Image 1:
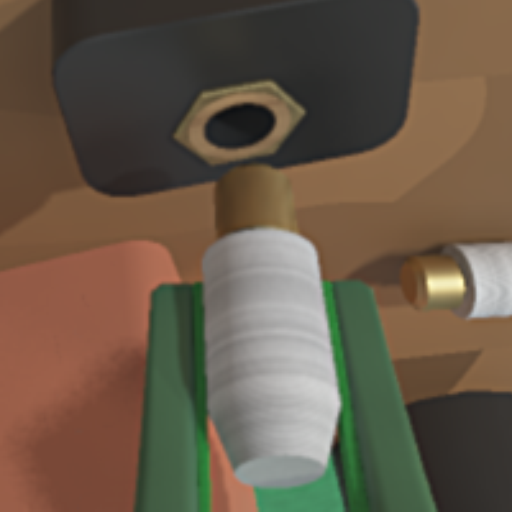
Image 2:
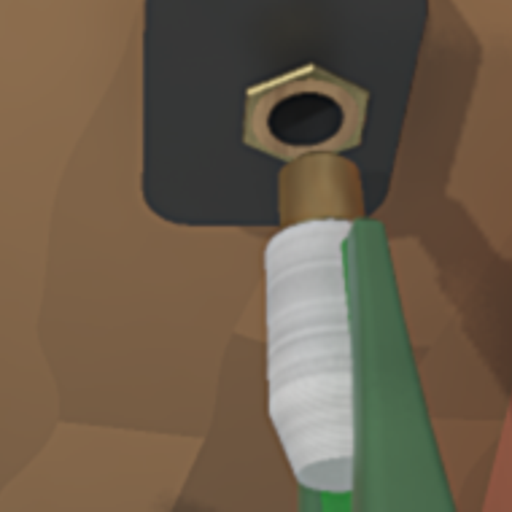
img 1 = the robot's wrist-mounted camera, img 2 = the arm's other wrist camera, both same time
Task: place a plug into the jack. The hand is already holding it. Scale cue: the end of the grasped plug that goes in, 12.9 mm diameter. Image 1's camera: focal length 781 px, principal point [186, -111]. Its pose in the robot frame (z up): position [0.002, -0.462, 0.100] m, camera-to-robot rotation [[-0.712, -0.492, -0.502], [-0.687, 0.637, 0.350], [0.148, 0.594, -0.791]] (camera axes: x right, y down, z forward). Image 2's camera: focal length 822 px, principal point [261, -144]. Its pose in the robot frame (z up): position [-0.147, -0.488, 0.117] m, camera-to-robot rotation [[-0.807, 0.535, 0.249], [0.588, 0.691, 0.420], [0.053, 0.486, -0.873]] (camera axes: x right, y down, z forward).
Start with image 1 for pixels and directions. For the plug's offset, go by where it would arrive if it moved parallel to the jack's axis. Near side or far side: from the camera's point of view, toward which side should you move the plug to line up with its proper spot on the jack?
Near side

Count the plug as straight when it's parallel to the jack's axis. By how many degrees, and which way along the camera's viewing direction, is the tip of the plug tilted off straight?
2° away from the camera

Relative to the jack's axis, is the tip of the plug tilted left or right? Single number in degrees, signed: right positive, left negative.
+7

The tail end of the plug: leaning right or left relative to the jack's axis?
Left

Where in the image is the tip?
[251, 179]

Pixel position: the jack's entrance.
[239, 126]

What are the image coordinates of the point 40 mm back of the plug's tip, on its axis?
[278, 461]

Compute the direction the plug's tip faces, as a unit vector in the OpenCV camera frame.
[-0.02, -0.59, 0.81]

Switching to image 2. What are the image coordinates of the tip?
[318, 166]

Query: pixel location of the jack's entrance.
[305, 119]

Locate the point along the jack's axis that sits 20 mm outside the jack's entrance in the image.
[319, 222]

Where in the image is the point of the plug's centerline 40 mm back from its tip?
[342, 463]

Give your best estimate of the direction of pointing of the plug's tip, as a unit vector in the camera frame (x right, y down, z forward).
[-0.02, -0.59, 0.81]

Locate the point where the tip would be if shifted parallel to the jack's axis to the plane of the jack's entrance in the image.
[311, 120]

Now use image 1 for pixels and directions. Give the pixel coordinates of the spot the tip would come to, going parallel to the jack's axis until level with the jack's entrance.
[239, 130]

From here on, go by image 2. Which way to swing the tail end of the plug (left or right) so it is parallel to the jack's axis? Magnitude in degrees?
Right, 3 deg

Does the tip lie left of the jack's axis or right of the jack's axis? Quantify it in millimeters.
Right, 1.0 mm

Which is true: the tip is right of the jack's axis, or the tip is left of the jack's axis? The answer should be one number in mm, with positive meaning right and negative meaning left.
+1.0
